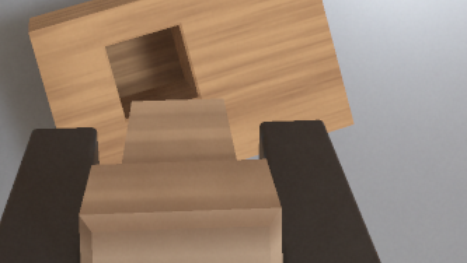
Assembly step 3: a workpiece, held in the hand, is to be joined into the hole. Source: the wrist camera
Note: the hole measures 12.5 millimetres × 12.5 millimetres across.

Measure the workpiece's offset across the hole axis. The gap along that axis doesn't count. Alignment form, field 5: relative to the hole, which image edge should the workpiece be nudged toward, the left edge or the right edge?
Right edge
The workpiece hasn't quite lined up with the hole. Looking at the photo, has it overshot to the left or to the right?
It has overshot to the left.
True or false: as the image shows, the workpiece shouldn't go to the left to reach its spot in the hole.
True
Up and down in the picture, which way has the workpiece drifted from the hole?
Down
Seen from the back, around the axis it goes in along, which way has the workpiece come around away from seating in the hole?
Clockwise
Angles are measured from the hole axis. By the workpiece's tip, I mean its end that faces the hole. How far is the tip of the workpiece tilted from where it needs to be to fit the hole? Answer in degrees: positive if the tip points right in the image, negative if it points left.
+7°
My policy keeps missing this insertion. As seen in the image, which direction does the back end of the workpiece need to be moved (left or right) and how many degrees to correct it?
Right, 7 degrees
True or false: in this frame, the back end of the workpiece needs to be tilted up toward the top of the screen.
True
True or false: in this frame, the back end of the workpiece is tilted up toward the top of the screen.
False
